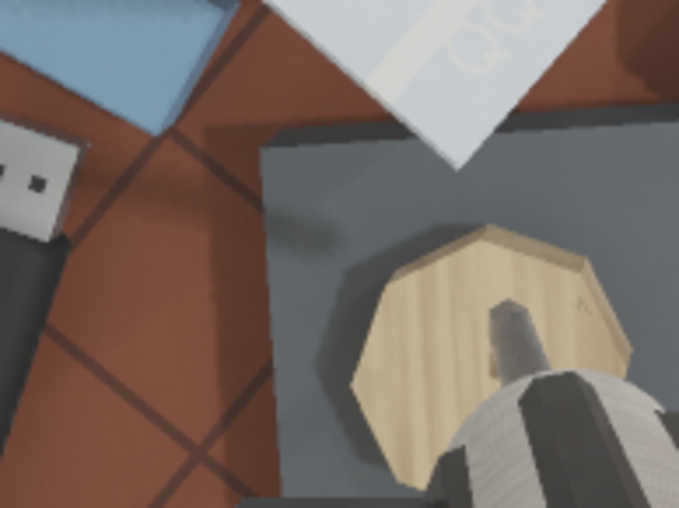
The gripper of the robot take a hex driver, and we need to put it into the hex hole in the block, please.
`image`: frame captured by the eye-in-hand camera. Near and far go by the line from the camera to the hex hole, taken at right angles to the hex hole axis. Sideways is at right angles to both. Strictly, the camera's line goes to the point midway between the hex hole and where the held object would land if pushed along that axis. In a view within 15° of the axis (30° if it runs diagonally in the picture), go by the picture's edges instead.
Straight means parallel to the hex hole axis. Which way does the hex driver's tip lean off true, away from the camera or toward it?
Away

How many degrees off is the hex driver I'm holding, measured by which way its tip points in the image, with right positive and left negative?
-6°

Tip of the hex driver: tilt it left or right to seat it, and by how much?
Right by 6°

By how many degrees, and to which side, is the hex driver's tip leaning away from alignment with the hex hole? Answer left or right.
6 degrees, left

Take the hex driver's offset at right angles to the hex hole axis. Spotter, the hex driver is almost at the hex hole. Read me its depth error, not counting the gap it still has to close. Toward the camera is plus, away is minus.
+11.9 mm

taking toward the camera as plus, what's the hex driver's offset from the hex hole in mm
+11.9 mm

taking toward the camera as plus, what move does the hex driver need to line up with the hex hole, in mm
-11.9 mm
